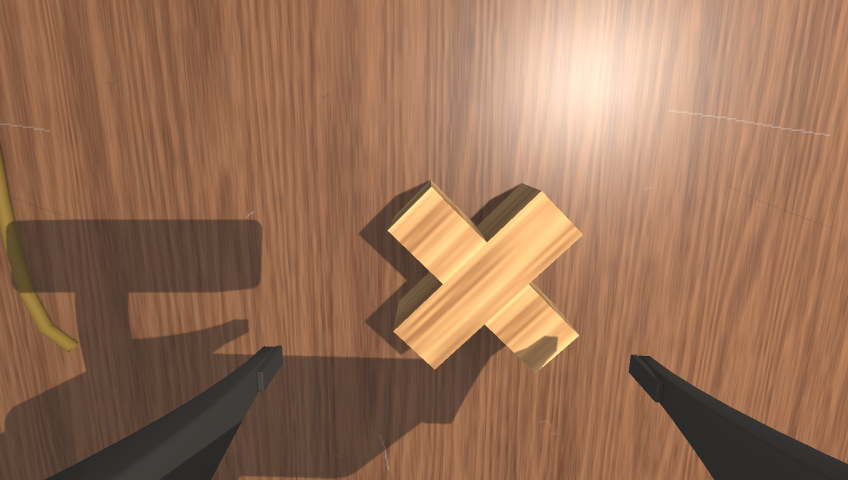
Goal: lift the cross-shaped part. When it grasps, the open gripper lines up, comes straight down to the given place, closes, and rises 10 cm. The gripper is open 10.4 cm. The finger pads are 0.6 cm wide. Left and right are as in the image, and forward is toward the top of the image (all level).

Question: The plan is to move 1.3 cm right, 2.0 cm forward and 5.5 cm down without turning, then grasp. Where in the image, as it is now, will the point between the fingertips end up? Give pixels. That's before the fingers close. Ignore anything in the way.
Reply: [479, 252]

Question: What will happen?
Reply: It's held firmly, and lifts cleanly.
